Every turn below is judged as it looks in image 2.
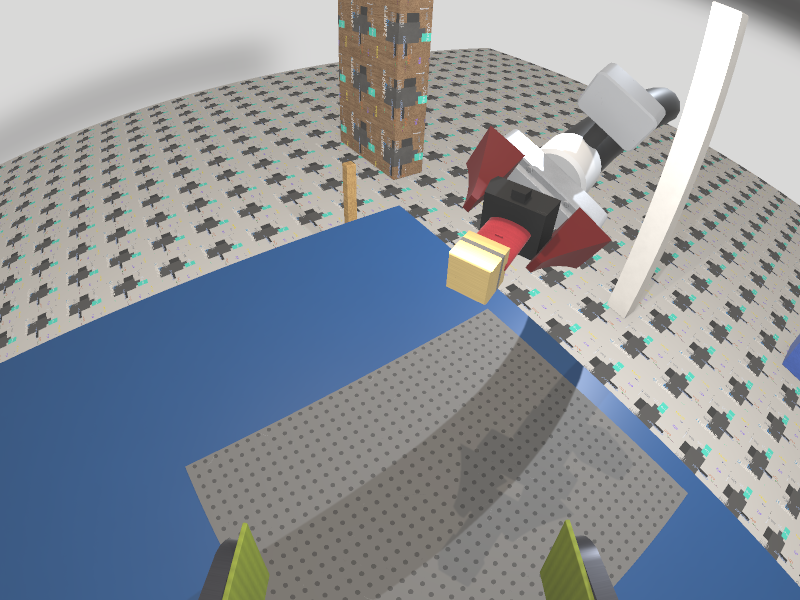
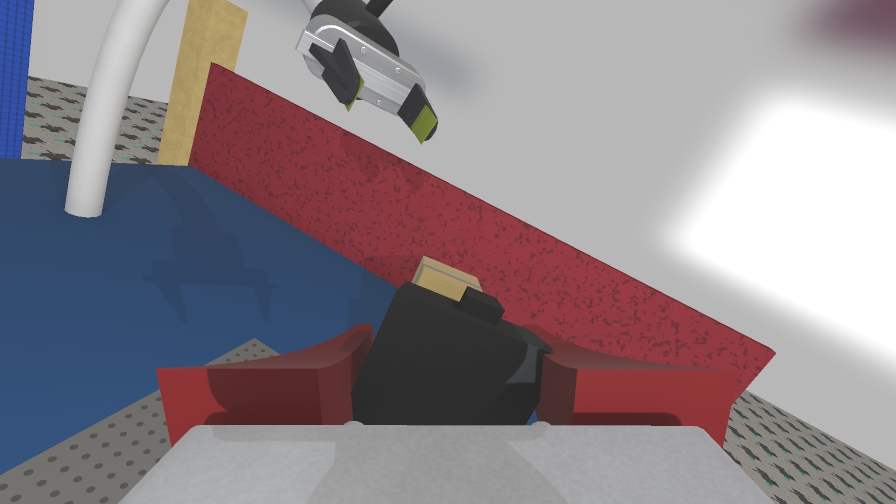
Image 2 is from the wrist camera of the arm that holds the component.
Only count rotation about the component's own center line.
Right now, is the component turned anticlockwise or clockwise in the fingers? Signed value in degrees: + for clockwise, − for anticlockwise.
+24
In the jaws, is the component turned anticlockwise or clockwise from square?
Clockwise
